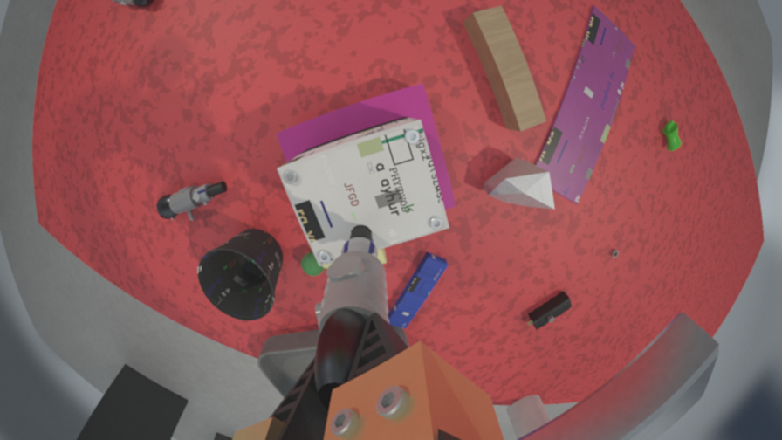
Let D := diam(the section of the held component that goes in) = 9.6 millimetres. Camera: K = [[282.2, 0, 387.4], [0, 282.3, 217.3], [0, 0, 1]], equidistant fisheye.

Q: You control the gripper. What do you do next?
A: It's lined up and straight, so slide it straight in.

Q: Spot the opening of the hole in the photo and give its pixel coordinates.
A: (361, 234)

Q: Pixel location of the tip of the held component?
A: (361, 236)

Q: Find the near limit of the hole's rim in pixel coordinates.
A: (362, 224)

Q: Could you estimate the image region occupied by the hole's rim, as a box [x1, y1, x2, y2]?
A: [350, 224, 372, 244]

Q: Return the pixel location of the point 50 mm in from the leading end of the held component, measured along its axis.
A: (354, 309)

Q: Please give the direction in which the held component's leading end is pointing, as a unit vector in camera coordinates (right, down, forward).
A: [-0.05, -0.36, 0.93]

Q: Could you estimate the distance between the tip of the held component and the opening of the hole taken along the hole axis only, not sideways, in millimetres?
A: 1.7 mm

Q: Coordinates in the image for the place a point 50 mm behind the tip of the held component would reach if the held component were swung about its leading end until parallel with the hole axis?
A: (354, 309)

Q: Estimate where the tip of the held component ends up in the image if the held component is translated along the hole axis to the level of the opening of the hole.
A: (361, 234)
